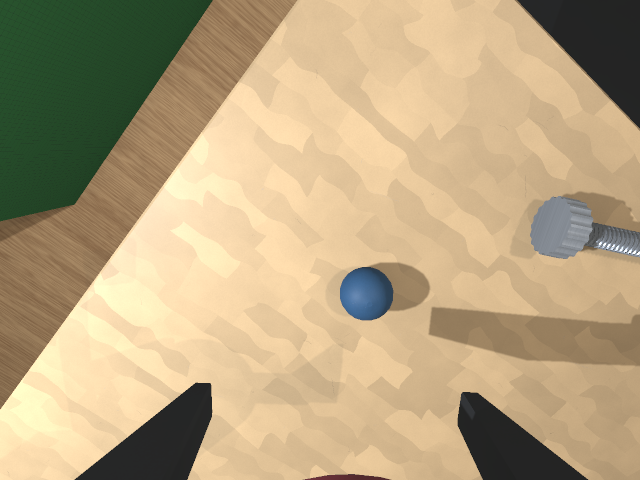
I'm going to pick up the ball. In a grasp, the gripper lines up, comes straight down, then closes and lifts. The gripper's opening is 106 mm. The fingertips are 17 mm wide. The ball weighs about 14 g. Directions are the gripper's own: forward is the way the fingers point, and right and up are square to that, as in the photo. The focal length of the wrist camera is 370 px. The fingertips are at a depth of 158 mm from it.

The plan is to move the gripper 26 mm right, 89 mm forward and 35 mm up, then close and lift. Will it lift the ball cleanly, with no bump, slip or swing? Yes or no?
No

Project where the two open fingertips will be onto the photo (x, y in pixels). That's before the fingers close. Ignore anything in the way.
[290, 260] and [456, 266]

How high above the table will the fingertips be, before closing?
25 mm

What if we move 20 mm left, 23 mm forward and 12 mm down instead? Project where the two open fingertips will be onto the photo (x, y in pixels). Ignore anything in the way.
[186, 387] and [400, 395]

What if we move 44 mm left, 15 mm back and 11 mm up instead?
[82, 396] and [361, 405]

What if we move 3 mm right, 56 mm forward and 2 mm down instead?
[245, 337] and [429, 344]

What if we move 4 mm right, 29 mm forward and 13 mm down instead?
[237, 382] and [443, 389]
